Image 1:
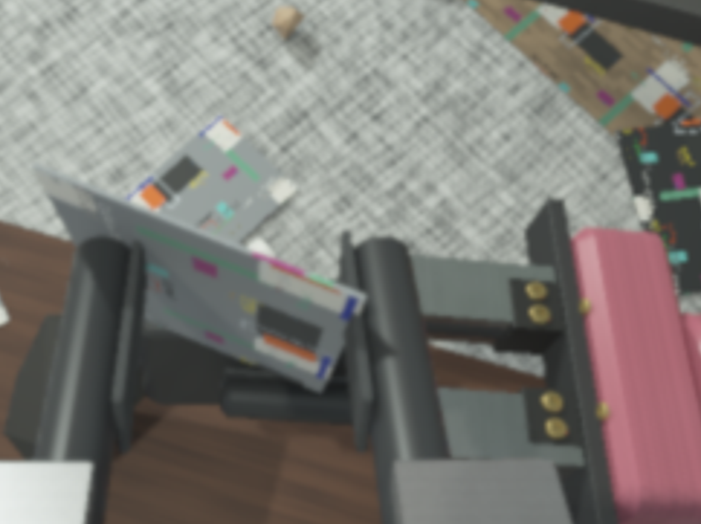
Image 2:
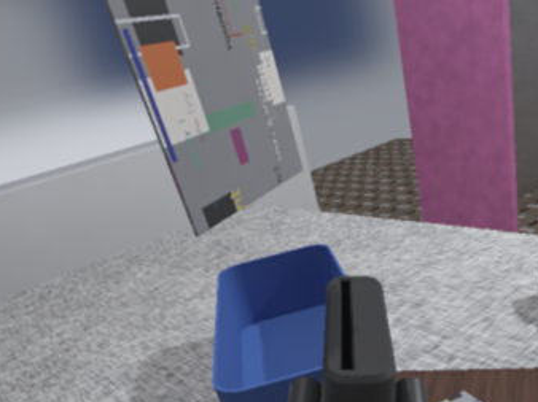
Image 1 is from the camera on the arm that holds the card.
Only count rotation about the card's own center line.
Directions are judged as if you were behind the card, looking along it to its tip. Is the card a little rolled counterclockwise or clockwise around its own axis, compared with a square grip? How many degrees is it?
23° clockwise

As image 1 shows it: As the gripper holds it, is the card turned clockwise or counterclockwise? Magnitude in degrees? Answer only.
23° clockwise
